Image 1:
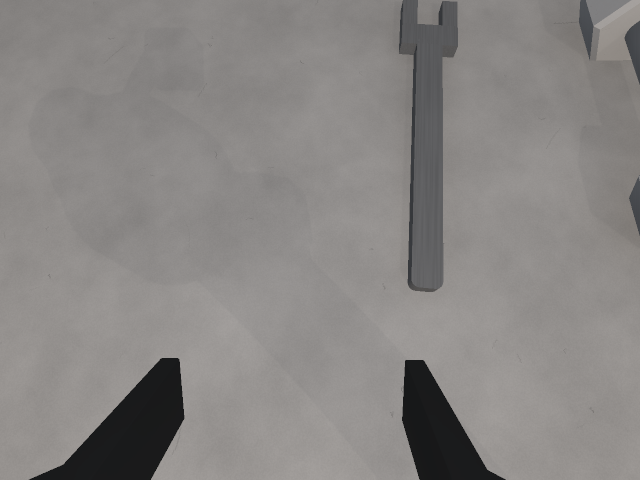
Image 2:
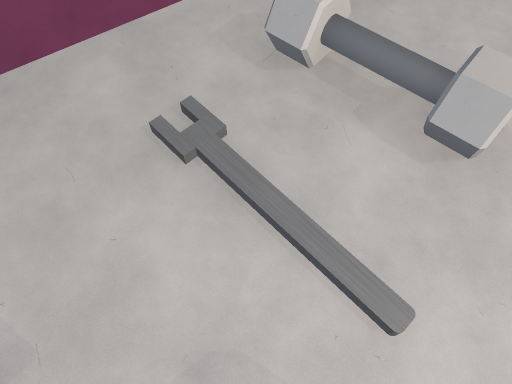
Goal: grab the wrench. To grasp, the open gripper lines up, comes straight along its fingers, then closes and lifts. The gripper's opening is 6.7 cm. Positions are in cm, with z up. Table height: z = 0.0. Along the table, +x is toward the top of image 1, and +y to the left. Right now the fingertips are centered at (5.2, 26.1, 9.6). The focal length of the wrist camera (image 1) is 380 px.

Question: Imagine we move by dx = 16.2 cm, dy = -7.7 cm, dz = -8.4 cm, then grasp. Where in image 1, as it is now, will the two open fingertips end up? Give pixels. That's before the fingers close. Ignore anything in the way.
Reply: (376, 110) and (481, 110)

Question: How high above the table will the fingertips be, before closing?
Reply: 1.2 cm

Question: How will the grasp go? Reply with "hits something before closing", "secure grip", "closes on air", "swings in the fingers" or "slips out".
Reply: secure grip
